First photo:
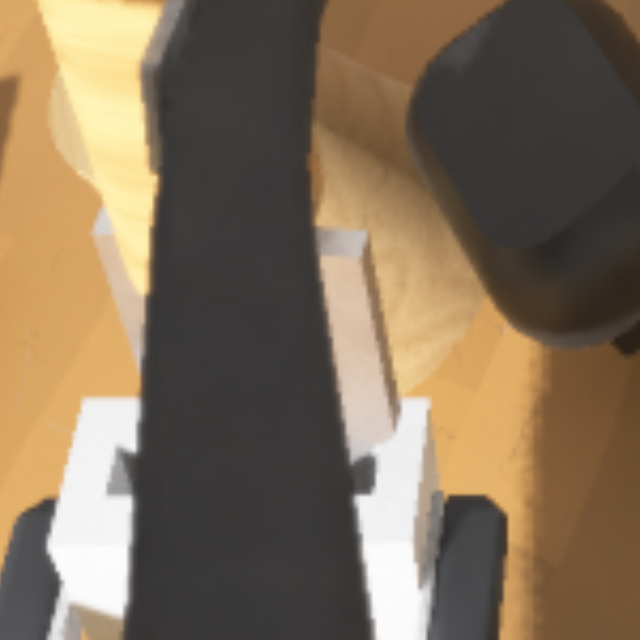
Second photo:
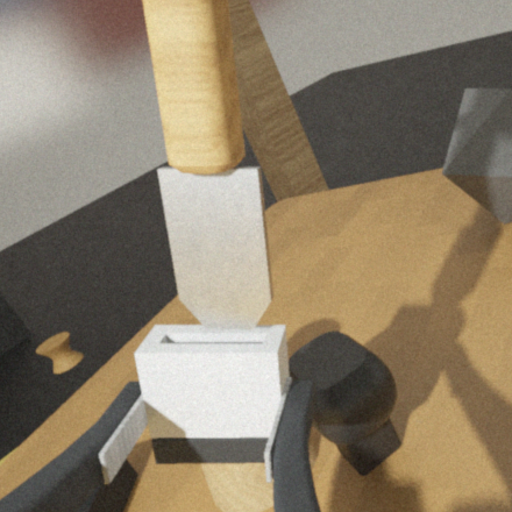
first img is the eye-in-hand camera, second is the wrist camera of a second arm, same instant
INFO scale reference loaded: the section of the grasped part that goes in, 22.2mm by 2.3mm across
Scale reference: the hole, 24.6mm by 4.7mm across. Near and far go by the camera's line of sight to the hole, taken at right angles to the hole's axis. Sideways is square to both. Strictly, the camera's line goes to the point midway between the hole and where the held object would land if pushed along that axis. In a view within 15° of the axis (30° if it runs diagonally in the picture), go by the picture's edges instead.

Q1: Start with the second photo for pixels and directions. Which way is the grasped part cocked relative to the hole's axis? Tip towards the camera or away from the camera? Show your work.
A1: If it were straight, the grasped part would be seen about 61° from end-on
It's seen about 63° from end-on
Its tail end leans 63 - 61 = 2° away from the camera, so its tip points towards the camera
Answer: towards
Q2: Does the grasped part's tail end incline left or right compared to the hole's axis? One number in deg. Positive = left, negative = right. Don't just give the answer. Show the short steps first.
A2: Tip at [230, 328]
50 mm back along its center line: [202, 116]
If it were straight, that would be at [206, 118]
The difference has a component of 4.3 px left
At about 5.02 px/mm, that's 4.3 / 5.02 = 0.9 mm
Its tail end leans asin(0.9 / 50) = 1° that way, so its tip points right
Answer: 1
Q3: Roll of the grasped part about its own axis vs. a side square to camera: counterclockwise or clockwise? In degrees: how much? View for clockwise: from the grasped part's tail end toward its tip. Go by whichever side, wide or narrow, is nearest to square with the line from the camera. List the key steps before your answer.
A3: Across its tip, its midline runs from [207, 327] to [254, 328]
Square to the camera, that would run from [205, 332] to [255, 324]
So it's rolled about 24° clockwise
Answer: clockwise, 24 degrees
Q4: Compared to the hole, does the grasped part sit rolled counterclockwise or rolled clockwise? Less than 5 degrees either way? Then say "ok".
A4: clockwise
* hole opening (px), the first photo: [244, 469]
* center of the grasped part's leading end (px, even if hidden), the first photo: [288, 452]
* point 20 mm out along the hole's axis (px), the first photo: [219, 374]
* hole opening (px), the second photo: [213, 338]
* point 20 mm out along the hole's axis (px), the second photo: [204, 262]
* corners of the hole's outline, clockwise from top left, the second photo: [165, 333], [266, 333], [262, 343], [158, 343]
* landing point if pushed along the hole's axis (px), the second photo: [231, 337]
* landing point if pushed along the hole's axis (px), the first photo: [291, 463]
